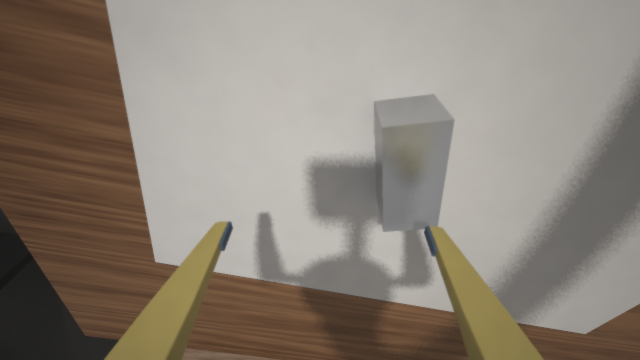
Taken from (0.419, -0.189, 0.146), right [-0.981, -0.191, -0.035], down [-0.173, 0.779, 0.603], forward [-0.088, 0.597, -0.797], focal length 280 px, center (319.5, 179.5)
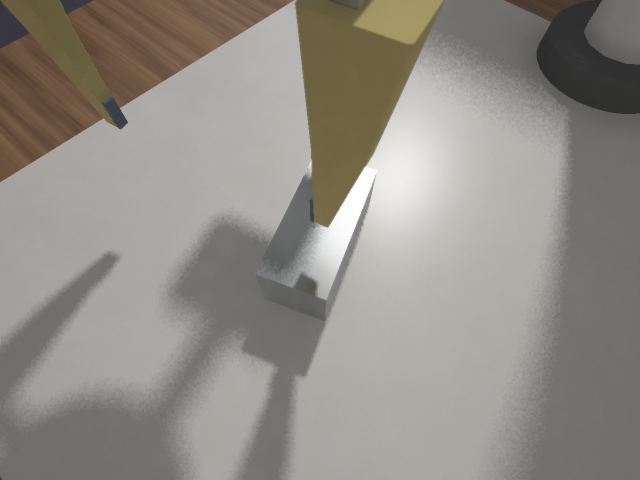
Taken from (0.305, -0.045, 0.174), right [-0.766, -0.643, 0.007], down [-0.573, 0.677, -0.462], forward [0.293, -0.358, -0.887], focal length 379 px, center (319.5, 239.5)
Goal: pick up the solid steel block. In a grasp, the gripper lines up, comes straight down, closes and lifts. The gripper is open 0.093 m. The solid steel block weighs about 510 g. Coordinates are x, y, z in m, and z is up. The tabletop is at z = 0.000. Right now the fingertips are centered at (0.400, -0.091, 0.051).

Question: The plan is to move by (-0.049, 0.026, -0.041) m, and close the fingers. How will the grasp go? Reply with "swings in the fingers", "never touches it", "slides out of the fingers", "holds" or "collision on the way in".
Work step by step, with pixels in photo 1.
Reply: Open fingertips: (322, 218) and (462, 221)
Their height above the table: 0.011 m
Way in: clear.
Between the pads: nothing. They close 0.008 m to the side of it.
Answer: never touches it

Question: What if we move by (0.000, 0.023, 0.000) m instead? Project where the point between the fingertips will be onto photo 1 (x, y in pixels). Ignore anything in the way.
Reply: (318, 255)

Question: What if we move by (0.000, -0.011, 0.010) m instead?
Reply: (332, 227)

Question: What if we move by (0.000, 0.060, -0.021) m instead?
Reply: (309, 263)

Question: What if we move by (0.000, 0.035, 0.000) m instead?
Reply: (314, 269)
